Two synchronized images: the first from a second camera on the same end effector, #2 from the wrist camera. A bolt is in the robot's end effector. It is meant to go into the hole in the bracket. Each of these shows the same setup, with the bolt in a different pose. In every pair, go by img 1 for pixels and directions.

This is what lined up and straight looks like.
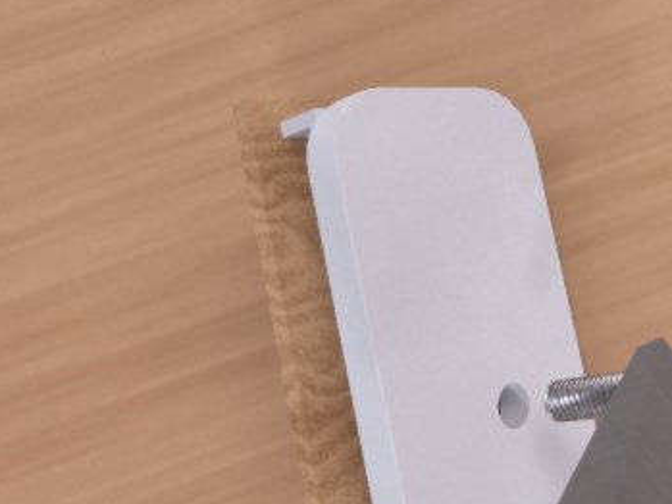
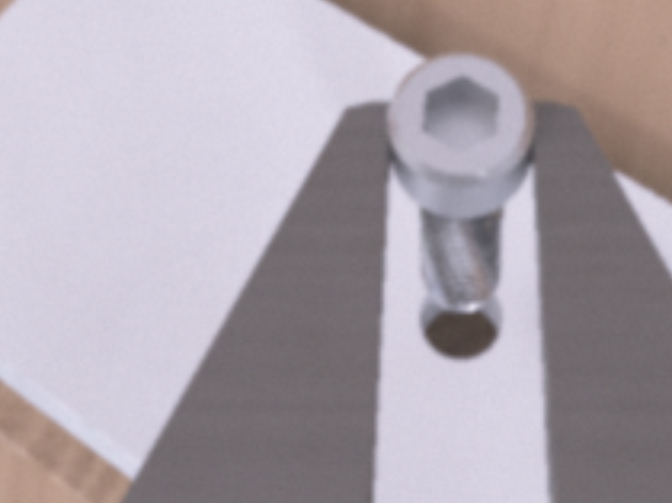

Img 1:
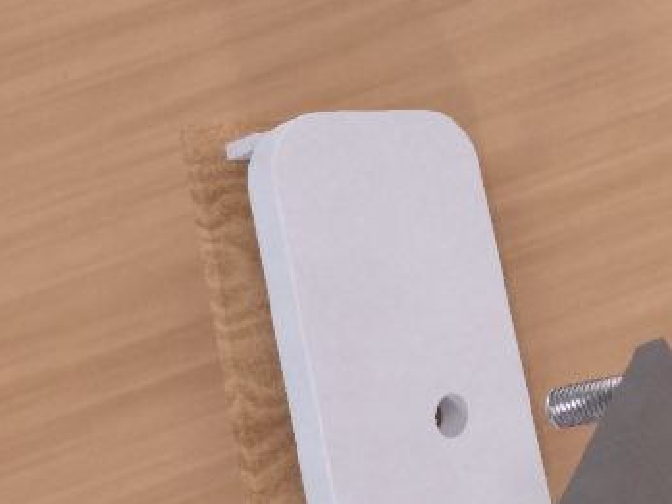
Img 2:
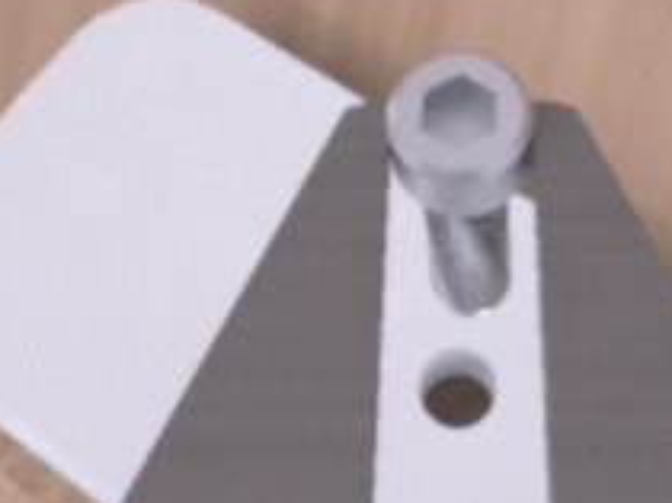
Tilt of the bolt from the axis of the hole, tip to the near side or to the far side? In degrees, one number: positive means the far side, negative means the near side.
1
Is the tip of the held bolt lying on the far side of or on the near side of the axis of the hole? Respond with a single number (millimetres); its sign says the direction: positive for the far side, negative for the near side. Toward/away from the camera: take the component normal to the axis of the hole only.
1
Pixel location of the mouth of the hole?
x=452, y=415
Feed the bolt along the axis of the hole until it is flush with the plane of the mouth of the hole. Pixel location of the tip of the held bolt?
x=457, y=417
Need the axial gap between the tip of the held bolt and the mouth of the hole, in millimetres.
27 mm

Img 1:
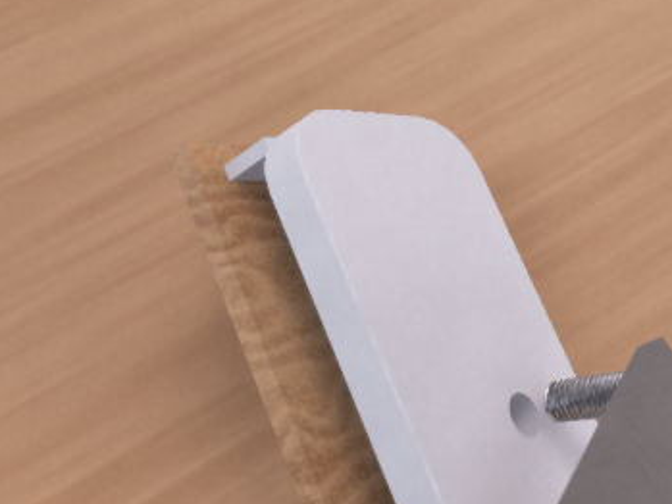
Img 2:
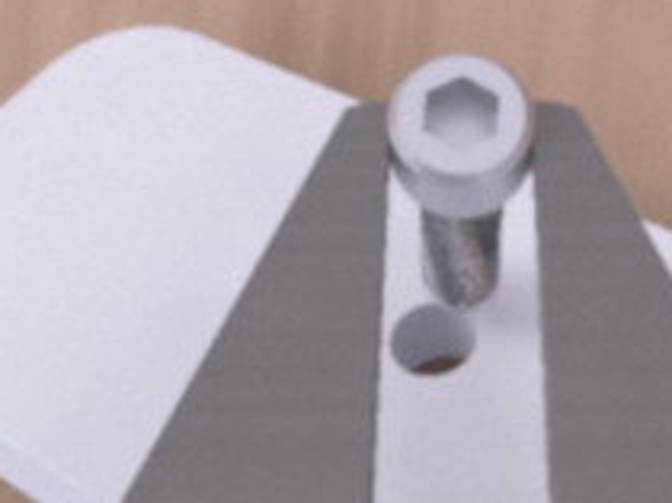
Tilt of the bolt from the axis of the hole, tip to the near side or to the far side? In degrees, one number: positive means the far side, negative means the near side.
12
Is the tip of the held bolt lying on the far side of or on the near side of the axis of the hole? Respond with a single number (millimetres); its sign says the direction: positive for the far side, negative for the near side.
5
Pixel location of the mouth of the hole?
x=524, y=414
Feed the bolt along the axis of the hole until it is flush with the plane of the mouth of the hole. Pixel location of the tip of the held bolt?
x=539, y=409
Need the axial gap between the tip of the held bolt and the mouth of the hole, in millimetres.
4 mm

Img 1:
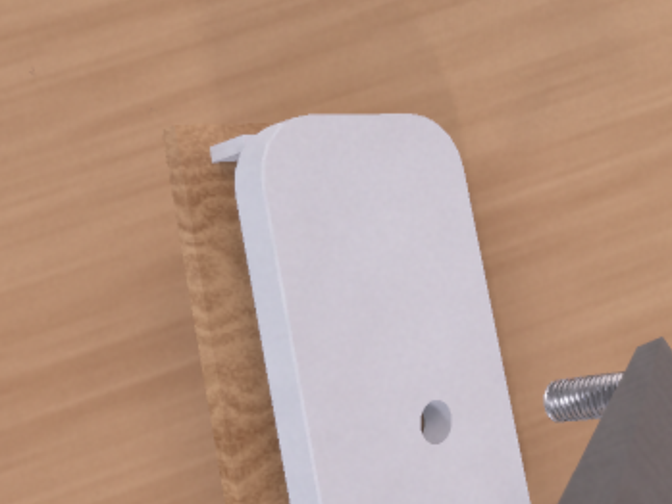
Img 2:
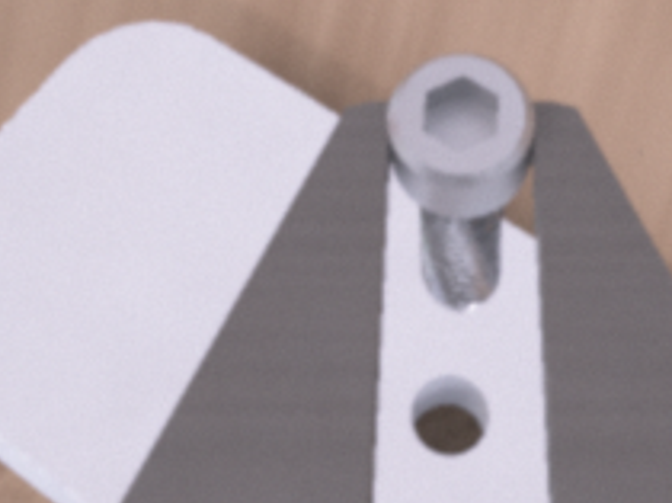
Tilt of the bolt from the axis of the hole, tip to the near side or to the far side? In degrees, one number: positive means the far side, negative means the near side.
3
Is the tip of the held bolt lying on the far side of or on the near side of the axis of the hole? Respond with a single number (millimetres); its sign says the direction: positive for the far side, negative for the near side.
2
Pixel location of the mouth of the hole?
x=436, y=421
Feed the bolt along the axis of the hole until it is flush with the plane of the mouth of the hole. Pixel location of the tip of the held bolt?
x=441, y=413
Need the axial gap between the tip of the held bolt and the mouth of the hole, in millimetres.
30 mm

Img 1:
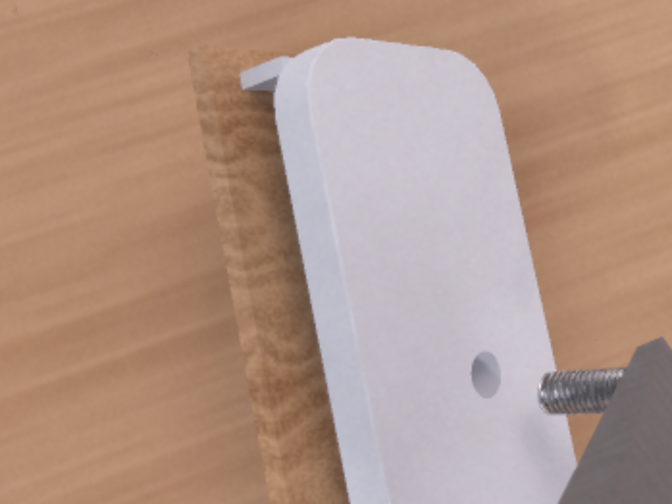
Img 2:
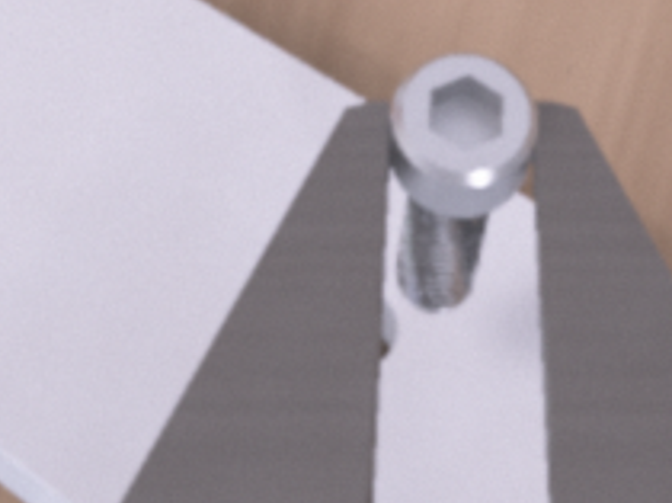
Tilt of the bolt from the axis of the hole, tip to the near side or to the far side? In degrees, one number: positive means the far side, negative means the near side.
3
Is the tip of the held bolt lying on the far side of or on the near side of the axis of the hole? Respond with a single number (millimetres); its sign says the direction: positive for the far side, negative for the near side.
5
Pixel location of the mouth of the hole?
x=486, y=374
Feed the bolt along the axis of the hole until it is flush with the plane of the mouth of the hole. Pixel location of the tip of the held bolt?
x=507, y=399
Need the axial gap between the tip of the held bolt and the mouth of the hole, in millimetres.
10 mm

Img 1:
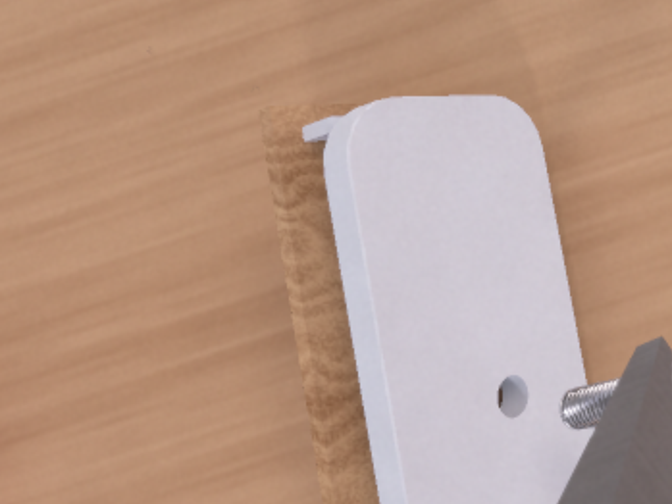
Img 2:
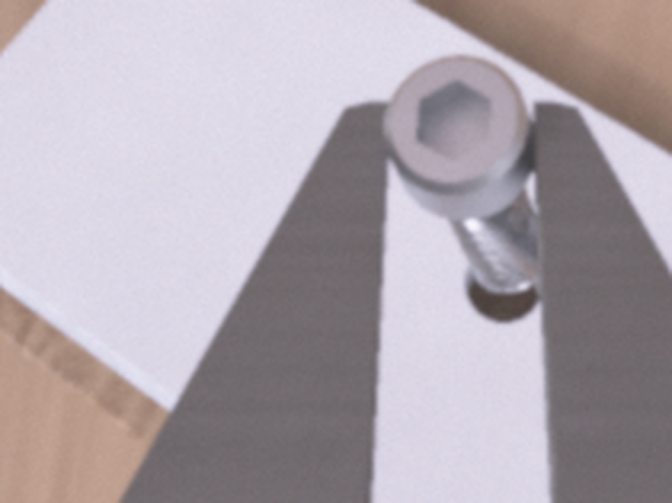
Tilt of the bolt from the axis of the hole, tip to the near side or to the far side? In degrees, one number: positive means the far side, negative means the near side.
7
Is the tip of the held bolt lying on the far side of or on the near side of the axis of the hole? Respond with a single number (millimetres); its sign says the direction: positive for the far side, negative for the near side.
-2
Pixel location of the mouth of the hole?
x=513, y=396
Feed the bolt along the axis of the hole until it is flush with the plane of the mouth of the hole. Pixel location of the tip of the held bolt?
x=503, y=410
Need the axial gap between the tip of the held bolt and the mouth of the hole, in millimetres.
20 mm
